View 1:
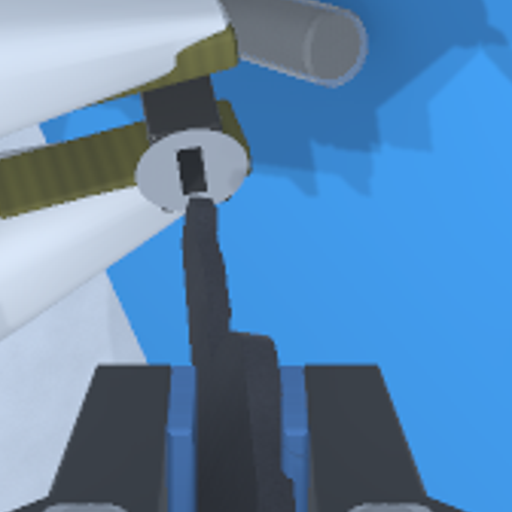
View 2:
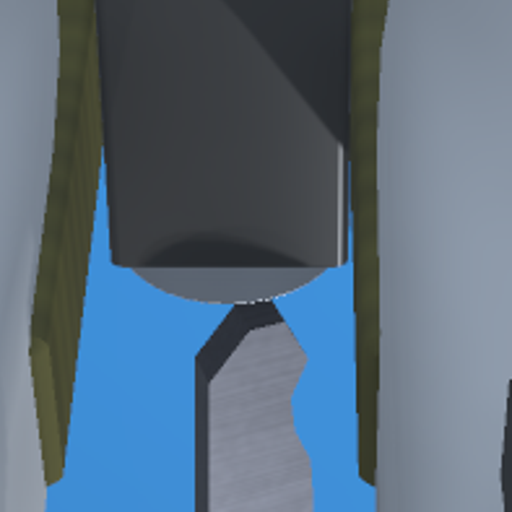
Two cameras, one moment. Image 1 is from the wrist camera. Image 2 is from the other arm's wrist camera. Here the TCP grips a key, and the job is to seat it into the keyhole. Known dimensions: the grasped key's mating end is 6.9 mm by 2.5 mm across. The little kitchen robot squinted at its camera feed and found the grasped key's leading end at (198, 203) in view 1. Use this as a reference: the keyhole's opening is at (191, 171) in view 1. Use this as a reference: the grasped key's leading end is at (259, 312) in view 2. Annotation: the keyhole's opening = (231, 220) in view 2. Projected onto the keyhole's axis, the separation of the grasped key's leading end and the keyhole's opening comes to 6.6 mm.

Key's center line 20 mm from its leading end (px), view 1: (212, 345)
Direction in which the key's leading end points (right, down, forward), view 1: [-0.08, -0.72, 0.69]
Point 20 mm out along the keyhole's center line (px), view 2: (237, 482)
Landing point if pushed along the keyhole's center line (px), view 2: (258, 221)
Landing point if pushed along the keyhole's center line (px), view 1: (190, 162)

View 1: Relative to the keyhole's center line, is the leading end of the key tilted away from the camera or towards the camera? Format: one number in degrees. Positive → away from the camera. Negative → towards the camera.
-1

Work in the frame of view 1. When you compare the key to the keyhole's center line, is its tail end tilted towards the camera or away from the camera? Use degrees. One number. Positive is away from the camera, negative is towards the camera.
1

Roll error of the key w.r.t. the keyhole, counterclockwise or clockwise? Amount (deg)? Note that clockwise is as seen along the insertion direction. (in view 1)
22 deg clockwise

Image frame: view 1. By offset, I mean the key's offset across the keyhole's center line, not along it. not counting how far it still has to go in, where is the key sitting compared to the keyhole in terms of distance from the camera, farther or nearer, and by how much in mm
nearer, 1.5 mm

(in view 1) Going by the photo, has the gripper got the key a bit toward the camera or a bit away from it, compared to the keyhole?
A bit toward the camera, 1.5 mm.

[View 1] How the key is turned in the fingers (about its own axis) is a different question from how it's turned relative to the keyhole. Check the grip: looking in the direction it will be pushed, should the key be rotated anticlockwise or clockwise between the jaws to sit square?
It should be rotated anticlockwise between the jaws.

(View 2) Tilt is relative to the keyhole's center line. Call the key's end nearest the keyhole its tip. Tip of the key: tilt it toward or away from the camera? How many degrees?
Toward, 5°

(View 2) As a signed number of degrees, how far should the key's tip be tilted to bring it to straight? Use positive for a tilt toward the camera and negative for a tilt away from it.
+5°
